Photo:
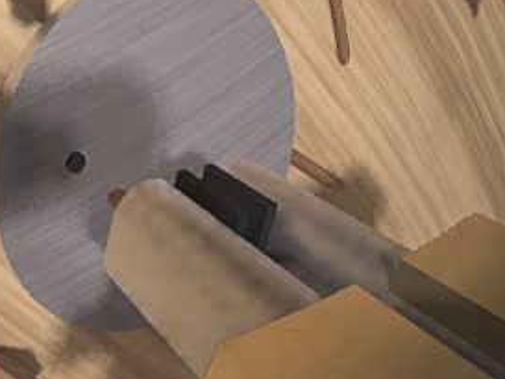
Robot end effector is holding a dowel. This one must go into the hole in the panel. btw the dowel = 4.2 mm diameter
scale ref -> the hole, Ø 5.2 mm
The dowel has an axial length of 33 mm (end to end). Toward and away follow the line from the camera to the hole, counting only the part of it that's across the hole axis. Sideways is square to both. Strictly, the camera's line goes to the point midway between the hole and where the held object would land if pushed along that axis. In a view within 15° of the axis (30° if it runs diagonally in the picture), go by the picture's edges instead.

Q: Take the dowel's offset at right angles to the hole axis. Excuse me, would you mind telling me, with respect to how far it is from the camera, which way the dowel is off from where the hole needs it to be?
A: Too far from the camera
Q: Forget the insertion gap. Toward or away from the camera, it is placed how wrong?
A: Too far away from the camera
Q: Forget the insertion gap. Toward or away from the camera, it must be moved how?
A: Toward the camera
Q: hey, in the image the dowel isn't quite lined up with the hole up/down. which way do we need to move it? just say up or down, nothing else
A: up
